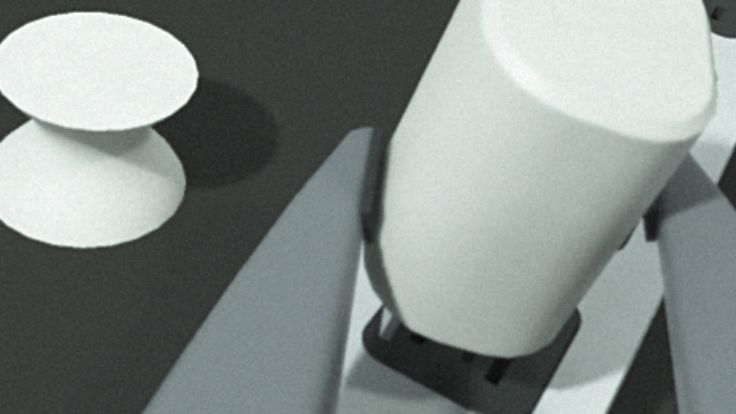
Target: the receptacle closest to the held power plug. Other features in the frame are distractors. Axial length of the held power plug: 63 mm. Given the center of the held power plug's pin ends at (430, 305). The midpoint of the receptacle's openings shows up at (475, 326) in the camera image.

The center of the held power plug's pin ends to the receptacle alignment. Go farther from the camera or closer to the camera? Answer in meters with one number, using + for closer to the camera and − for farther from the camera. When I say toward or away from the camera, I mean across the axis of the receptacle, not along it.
-0.003

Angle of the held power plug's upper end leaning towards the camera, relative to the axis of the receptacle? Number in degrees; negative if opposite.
7

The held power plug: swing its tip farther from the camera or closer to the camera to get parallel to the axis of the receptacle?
Closer

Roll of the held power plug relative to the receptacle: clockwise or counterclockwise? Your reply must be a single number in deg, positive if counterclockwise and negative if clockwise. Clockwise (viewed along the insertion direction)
23

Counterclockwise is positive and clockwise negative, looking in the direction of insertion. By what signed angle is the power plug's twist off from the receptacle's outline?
+23°

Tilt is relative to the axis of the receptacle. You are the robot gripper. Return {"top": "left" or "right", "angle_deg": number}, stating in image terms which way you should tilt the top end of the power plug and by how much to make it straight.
{"top": "left", "angle_deg": 9}

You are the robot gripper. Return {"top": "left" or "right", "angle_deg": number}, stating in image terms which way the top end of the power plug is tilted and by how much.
{"top": "right", "angle_deg": 9}

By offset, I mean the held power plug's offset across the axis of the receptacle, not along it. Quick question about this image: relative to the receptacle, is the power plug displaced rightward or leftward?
It's displaced leftward.

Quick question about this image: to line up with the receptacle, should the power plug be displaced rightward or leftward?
It should be displaced rightward.

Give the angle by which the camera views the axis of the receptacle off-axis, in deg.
45°

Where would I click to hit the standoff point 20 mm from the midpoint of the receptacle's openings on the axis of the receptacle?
(508, 231)

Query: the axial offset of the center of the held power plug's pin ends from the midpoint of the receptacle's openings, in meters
0.004 m

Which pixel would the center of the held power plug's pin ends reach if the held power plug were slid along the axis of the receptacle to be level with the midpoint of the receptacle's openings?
(424, 325)

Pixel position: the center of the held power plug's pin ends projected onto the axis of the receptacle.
(482, 306)
